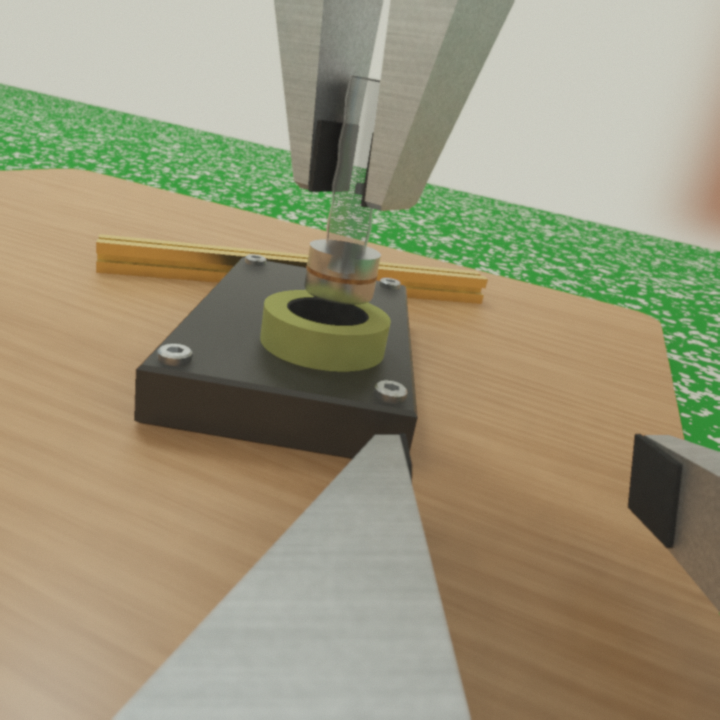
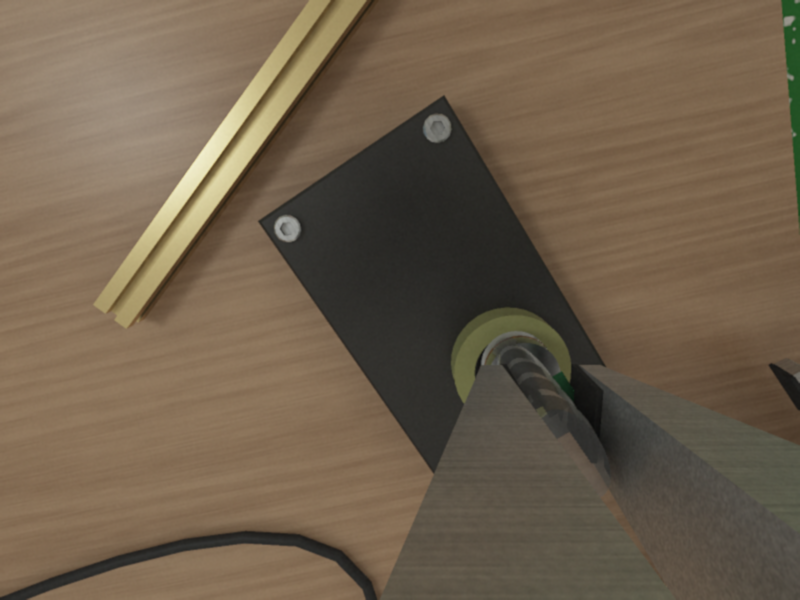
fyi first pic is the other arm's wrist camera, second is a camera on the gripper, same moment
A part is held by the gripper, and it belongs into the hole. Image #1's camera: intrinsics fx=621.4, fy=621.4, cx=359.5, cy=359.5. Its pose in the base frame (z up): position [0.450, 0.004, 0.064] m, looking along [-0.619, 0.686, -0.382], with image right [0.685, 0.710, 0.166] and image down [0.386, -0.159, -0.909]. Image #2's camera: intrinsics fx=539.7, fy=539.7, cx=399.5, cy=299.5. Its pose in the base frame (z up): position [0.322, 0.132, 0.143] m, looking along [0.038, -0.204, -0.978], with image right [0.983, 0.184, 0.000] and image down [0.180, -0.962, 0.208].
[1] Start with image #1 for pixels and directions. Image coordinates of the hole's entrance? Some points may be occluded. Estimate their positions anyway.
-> (328, 310)
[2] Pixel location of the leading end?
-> (338, 293)
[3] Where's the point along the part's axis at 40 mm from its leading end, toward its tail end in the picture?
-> (369, 101)
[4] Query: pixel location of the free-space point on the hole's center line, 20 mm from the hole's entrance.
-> (342, 220)
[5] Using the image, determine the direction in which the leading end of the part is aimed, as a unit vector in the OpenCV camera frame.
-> [-0.17, 0.91, 0.38]
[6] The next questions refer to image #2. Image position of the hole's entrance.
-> (512, 372)
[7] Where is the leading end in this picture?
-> (514, 362)
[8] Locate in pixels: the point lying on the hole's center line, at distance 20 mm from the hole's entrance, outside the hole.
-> (532, 405)
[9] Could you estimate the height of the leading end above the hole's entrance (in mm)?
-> 3.4 mm
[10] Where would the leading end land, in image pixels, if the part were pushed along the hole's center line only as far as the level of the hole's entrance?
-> (511, 358)
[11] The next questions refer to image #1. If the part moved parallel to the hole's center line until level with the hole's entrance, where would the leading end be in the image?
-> (336, 307)
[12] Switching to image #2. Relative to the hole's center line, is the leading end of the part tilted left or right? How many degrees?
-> 0°
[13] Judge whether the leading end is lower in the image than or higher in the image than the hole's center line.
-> Higher
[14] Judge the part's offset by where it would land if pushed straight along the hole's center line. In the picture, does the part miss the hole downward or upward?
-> It misses upward in the picture.
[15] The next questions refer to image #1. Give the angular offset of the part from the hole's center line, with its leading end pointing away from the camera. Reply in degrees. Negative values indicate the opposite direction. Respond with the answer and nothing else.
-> 0
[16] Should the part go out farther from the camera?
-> No
